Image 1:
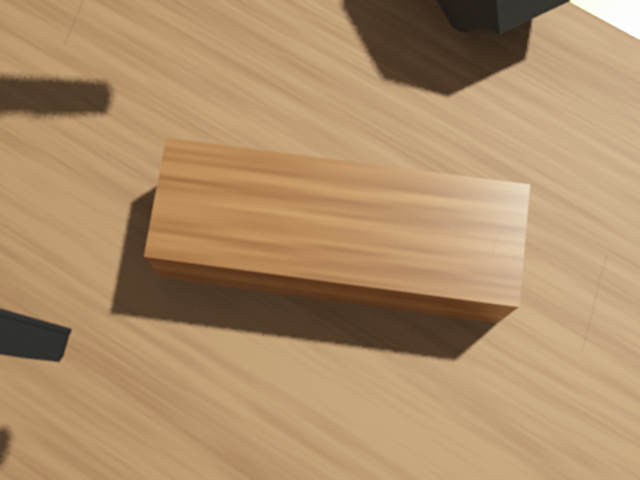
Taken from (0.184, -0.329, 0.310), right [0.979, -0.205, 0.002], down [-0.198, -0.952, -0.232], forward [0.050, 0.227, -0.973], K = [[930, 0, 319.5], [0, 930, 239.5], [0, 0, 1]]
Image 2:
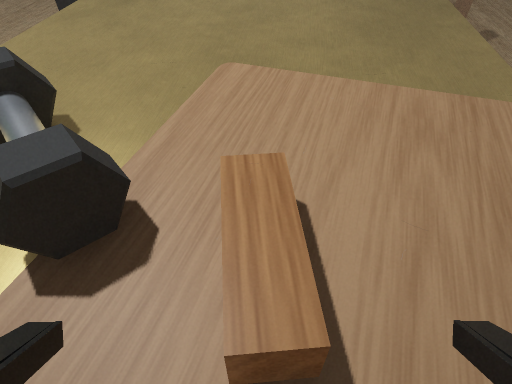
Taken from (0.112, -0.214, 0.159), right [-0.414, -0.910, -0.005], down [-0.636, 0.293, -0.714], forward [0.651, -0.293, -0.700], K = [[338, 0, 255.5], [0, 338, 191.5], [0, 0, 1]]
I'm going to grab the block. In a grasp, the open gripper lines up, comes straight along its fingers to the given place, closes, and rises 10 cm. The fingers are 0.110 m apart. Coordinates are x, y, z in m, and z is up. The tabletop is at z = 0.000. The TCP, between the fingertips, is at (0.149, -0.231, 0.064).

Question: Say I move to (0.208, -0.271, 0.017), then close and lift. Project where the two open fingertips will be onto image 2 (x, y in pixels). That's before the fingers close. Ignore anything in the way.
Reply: (174, 238) and (383, 237)

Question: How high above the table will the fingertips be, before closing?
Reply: 0.017 m

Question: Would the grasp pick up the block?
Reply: Yes

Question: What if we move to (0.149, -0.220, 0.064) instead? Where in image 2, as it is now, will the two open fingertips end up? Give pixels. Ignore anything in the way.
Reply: (20, 349) and (422, 348)

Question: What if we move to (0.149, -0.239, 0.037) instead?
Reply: (118, 357) and (436, 356)

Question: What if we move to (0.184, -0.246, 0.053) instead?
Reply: (113, 246) and (397, 245)

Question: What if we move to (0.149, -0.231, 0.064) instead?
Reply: (64, 333) and (451, 332)

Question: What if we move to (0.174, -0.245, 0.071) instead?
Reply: (96, 235) and (431, 234)

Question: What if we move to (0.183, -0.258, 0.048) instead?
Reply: (146, 245) and (417, 244)

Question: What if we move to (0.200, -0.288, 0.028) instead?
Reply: (209, 224) and (426, 223)
